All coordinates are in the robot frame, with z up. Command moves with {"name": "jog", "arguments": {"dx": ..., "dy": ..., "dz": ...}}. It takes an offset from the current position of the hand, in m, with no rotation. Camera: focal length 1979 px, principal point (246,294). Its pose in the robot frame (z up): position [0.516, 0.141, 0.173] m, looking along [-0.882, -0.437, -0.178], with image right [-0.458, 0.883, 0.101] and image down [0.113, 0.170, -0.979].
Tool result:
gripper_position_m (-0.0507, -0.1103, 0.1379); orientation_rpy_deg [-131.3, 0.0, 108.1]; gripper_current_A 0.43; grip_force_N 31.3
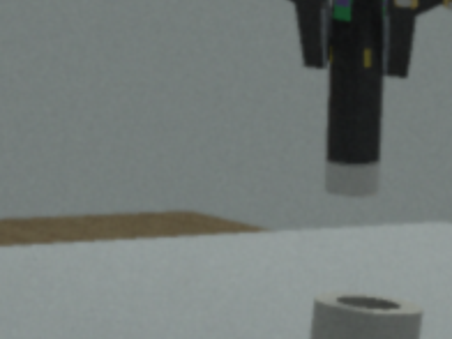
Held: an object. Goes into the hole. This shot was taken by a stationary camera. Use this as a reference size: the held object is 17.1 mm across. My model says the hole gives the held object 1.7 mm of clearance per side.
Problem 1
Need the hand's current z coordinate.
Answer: 0.1379
